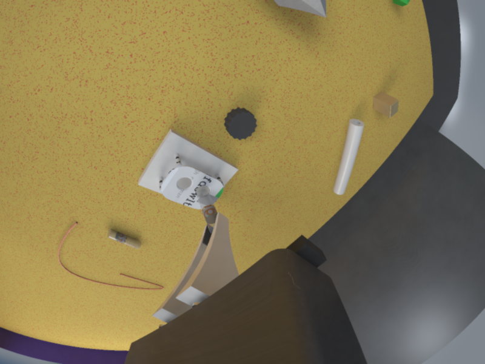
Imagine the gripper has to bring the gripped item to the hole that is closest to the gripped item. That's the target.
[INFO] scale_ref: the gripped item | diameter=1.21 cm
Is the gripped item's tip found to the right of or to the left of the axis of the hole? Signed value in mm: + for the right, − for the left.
-1.5

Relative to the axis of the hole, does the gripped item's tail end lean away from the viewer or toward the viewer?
Toward

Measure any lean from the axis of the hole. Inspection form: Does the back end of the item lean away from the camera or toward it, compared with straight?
The back end leans 3.8° toward the camera.
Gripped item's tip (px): (202, 193)
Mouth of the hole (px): (203, 191)
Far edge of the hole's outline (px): (204, 196)
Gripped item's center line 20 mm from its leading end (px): (207, 206)
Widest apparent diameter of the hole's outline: 14 px
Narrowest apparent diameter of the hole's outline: 10 px
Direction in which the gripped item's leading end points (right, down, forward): [-0.39, -0.55, 0.74]
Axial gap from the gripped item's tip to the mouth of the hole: 3.3 mm
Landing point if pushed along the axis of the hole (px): (201, 191)
